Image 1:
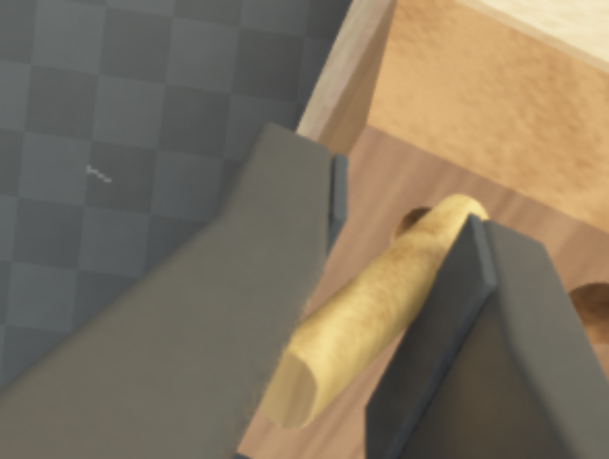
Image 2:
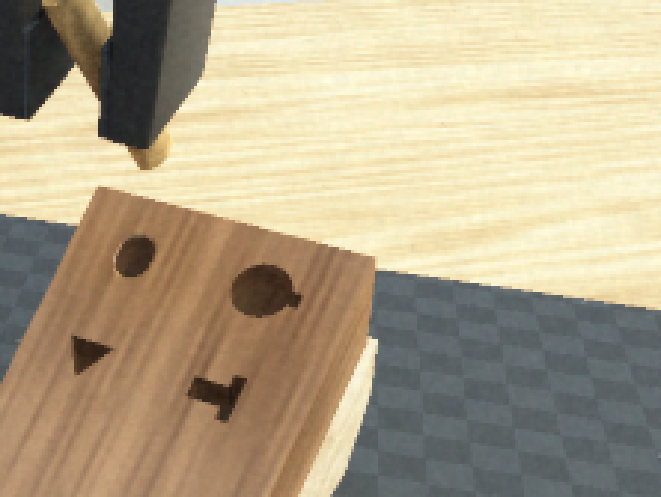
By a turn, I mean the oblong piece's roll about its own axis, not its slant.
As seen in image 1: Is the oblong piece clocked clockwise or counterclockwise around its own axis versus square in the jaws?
counterclockwise
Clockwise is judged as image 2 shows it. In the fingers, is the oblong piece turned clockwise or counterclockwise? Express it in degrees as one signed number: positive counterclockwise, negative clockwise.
10
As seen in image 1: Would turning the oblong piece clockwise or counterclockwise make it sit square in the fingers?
clockwise
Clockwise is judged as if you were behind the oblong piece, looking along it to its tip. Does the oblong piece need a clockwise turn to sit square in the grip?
yes
